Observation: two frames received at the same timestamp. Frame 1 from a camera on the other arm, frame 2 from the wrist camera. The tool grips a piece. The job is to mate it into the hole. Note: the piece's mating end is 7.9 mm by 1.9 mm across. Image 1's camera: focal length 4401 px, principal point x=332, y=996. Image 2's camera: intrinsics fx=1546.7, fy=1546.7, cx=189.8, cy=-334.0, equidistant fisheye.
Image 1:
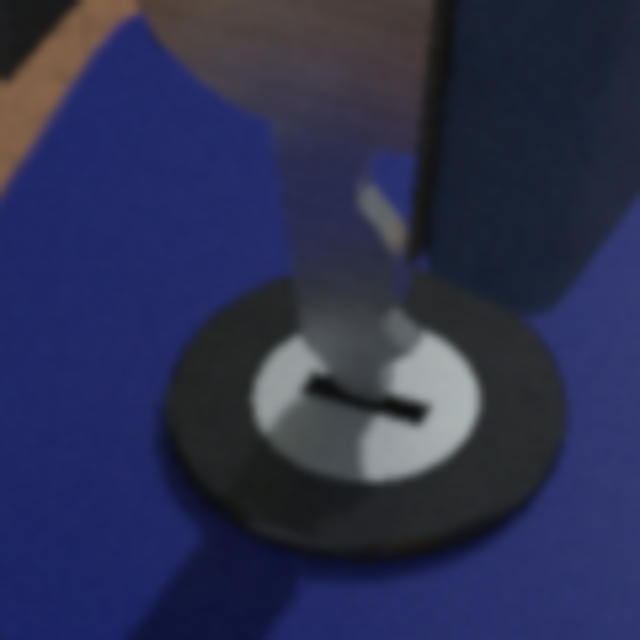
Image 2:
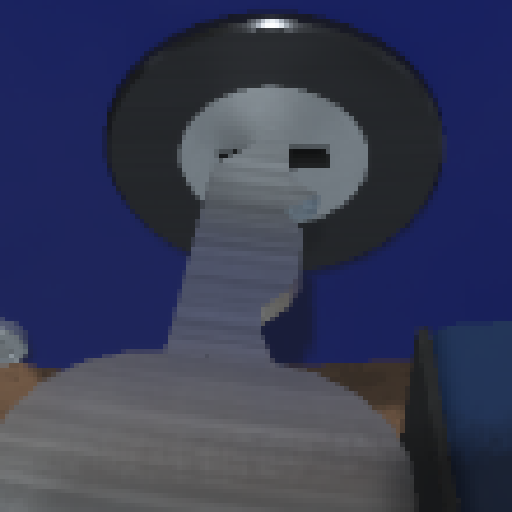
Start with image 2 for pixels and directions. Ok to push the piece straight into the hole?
No. Swing the piece's rear end 6° to the right, pivoting on its tip. Turn it 7° anticlockwise, as seen from its rear end. Shift the piece 1 mm away from the viewer. Then guide it straight in.

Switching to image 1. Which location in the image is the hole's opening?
x=366, y=399

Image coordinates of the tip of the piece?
x=370, y=387

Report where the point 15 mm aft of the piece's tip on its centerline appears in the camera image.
x=346, y=201

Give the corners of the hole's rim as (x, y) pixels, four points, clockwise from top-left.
x=311, y=370, x=433, y=405, x=420, y=428, x=298, y=393

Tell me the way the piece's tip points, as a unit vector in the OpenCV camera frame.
[0.10, 0.63, 0.77]

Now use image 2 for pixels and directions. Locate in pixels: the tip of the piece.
x=272, y=153

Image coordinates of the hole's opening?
x=273, y=158

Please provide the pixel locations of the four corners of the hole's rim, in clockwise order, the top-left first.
x=216, y=150, x=328, y=144, x=330, y=166, x=219, y=171

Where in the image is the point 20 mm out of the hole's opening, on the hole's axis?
x=263, y=364

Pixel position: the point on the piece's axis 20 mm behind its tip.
x=228, y=359

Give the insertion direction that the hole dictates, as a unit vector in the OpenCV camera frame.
[0.07, -0.40, 0.91]

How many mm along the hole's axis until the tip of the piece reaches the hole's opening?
0 mm

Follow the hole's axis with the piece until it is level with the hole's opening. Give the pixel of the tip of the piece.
x=272, y=150

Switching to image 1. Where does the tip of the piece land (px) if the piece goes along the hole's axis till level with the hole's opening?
x=370, y=390
